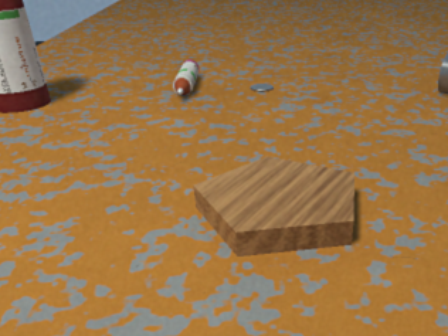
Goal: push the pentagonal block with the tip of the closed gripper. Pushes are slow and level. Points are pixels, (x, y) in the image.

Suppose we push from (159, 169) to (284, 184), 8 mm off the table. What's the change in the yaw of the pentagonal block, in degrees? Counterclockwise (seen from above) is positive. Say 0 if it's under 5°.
-29

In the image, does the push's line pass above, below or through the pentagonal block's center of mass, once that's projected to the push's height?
Above it

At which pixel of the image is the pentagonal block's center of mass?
(281, 201)
